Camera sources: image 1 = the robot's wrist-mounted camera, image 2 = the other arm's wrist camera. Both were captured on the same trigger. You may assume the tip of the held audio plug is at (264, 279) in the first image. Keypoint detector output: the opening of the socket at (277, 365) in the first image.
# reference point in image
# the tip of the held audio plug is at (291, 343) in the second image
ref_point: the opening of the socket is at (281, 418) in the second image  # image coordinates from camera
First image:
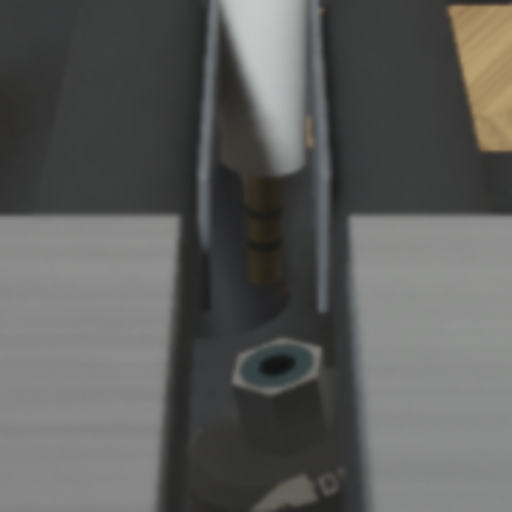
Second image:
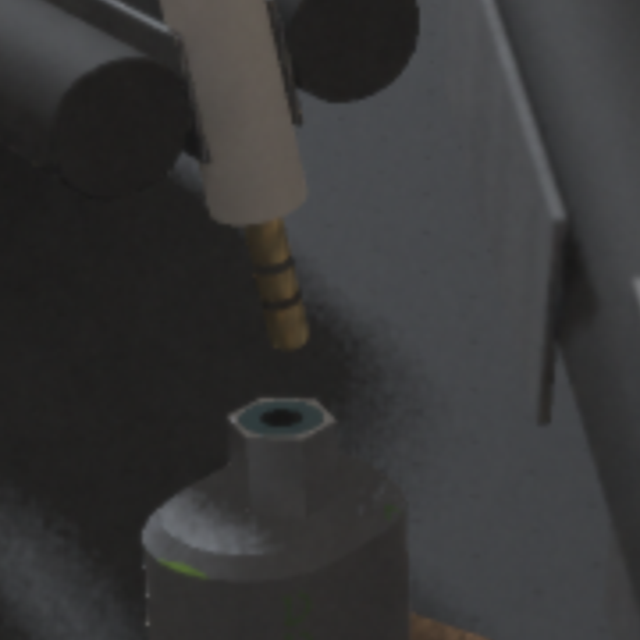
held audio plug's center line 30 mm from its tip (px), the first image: (264, 3)
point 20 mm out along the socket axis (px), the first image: (240, 193)
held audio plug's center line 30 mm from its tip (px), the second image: (219, 33)
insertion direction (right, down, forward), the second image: [0.07, 0.96, 0.28]
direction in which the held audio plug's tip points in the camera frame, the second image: [0.23, 0.91, 0.34]
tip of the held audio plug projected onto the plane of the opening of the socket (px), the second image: (295, 430)
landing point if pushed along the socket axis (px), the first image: (279, 348)

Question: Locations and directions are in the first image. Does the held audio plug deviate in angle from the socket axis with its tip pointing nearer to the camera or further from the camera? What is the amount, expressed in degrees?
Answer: further, 1°

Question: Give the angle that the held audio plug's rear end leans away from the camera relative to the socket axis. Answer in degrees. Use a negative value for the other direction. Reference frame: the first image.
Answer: -1

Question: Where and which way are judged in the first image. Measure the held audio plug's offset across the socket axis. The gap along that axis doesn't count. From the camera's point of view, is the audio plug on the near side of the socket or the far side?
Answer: The far side.

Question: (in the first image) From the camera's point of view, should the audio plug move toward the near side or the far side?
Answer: Toward the near side.
